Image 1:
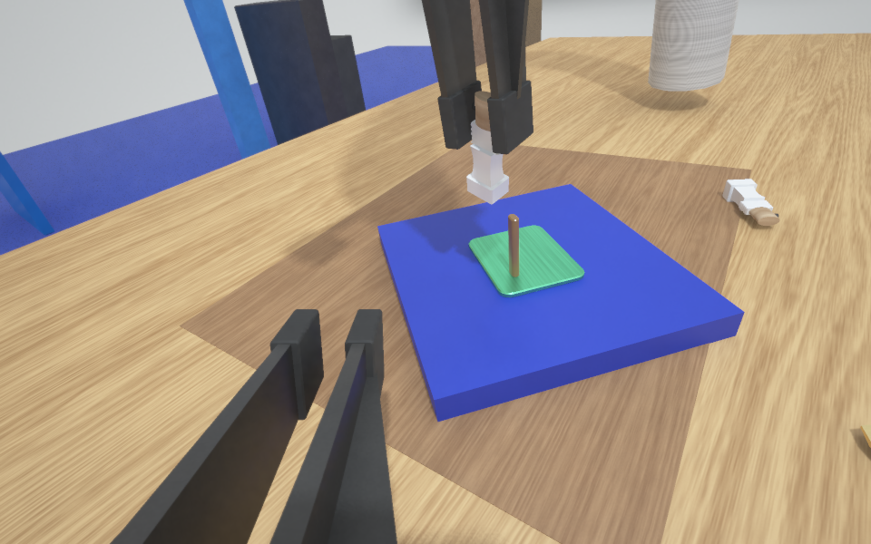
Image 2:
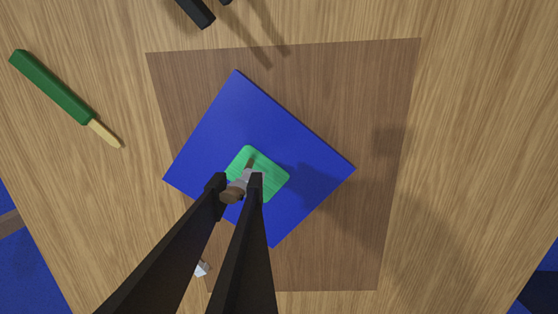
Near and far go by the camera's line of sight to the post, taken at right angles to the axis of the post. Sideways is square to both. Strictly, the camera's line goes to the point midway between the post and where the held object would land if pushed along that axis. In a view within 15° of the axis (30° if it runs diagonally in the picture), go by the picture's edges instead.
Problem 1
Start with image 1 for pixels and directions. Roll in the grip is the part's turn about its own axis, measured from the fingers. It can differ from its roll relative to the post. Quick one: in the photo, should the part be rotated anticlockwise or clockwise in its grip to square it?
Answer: It should be rotated anticlockwise in its grip.
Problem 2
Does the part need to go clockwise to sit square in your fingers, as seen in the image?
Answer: No
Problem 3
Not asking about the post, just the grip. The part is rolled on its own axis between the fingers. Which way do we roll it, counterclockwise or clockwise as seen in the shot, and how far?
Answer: Counterclockwise, 12°
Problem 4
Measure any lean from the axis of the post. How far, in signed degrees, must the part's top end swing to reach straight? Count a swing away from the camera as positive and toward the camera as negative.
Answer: +16°
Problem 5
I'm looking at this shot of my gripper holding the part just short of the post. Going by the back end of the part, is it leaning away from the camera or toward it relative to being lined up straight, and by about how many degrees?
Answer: Toward the camera, 16°
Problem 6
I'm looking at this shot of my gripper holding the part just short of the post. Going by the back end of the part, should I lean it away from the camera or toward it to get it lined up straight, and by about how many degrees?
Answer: Away from the camera, 16°
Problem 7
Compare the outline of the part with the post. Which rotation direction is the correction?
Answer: Clockwise
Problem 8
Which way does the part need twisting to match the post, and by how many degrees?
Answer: Clockwise, 28°
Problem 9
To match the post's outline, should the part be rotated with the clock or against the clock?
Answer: with
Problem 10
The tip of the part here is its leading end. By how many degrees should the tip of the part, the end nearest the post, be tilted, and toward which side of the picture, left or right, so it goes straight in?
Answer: 2° to the right
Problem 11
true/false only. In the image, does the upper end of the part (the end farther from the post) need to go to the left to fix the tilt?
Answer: true
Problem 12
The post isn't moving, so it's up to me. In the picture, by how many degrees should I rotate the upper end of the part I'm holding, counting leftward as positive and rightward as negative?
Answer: 2°
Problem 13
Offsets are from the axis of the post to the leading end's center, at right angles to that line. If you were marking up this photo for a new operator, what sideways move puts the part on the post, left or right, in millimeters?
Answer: Right, 13.1 mm
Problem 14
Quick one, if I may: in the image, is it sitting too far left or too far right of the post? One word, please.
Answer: left
